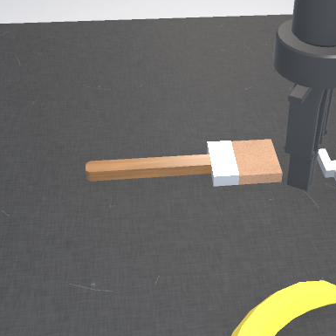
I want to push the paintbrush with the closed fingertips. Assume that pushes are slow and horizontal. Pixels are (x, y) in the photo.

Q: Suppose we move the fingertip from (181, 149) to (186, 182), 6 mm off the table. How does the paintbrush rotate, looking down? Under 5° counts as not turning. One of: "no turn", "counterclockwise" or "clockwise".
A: counterclockwise
